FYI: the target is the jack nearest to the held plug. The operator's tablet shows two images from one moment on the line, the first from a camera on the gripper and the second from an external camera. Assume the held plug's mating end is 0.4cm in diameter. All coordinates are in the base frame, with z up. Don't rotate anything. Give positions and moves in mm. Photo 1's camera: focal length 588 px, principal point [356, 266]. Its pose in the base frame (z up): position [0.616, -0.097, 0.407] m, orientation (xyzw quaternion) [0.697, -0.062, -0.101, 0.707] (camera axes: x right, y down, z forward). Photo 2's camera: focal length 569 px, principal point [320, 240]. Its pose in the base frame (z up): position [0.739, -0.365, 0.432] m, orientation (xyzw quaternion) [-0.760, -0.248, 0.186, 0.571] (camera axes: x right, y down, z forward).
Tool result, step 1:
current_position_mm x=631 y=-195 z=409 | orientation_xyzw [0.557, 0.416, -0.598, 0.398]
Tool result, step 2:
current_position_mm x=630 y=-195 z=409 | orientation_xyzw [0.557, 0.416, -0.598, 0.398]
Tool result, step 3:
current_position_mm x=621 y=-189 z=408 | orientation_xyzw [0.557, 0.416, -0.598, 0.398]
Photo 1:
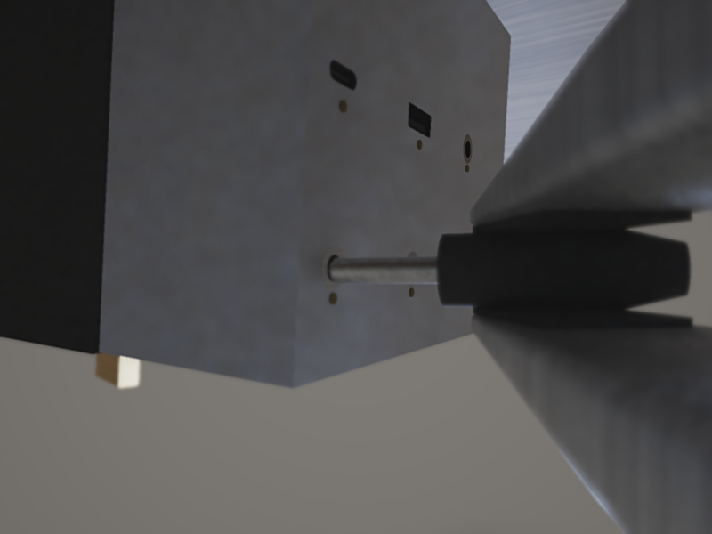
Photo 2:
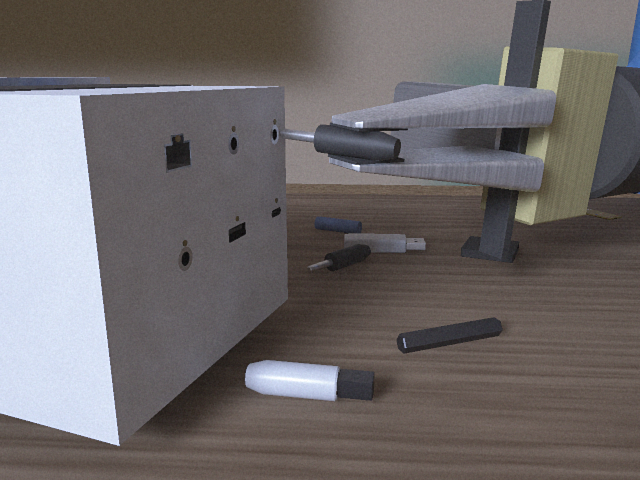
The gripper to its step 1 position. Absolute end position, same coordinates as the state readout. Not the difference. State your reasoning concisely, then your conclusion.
Now at x=621 y=-189 z=408
Move by x=10 y=-6 z=1
x: 621 + 10 = 631
y: -189 - 6 = -195
z: 408 + 1 = 409
=> x=631 y=-195 z=409
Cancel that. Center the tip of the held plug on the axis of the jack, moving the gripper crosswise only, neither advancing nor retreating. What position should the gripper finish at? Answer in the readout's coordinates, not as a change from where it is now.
x=622 y=-192 z=408
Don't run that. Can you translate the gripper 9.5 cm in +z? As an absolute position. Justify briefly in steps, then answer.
Now at x=621 y=-189 z=408
Move by x=0 y=0 z=95
x: 621 + 0 = 621
y: -189 + 0 = -189
z: 408 + 95 = 503
=> x=621 y=-189 z=503
